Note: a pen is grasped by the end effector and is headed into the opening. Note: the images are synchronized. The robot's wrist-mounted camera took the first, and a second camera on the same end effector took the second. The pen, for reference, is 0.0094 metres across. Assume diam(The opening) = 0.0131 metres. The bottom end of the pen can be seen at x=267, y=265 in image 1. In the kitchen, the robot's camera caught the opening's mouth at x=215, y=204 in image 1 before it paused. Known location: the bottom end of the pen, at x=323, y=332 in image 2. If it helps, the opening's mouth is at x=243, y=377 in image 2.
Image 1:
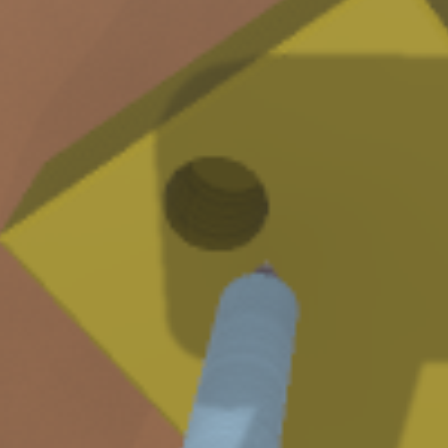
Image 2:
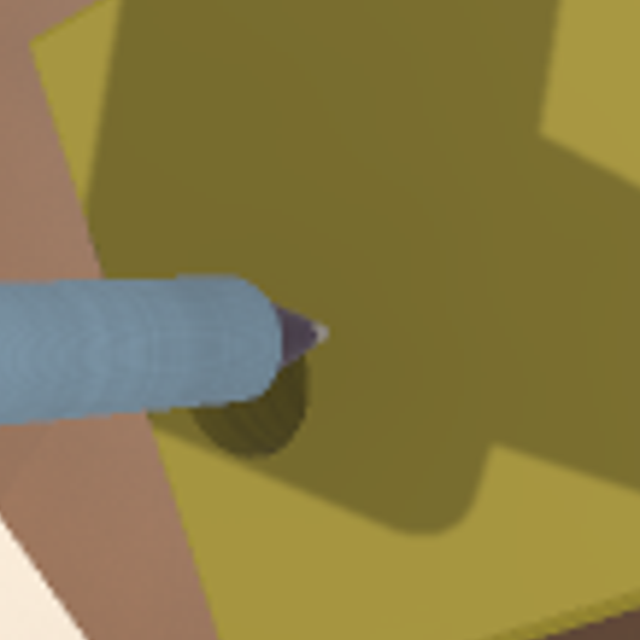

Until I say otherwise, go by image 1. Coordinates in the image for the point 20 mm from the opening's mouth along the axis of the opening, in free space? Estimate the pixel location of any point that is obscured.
x=197, y=266
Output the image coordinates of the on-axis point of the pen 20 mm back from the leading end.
x=254, y=332
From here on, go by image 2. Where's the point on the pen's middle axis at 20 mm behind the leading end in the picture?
x=180, y=341
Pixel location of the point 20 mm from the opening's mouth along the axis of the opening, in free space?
x=98, y=389
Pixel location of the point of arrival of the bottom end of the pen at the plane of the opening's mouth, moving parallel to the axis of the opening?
x=333, y=332
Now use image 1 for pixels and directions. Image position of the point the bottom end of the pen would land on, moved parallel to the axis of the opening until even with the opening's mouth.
x=267, y=260
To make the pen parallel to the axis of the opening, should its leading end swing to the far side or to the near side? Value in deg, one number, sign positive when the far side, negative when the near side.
0
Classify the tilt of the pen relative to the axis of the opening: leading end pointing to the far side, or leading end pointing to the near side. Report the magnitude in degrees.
0°
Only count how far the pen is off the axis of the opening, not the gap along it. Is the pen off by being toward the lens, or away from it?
Away from the lens, 6.0 mm.
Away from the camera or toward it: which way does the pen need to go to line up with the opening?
toward
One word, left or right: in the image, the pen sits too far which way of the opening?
right
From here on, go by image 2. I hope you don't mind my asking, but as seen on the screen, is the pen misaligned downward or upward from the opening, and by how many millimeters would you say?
Upward, 3.1 mm
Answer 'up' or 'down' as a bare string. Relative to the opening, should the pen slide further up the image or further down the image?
down
